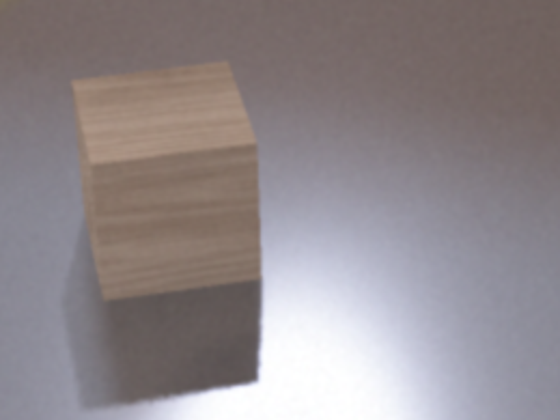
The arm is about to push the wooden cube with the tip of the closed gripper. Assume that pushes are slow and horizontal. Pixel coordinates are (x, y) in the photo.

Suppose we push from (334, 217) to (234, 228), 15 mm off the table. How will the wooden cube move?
It slides, and turns clockwise by about 15° (seen from above).
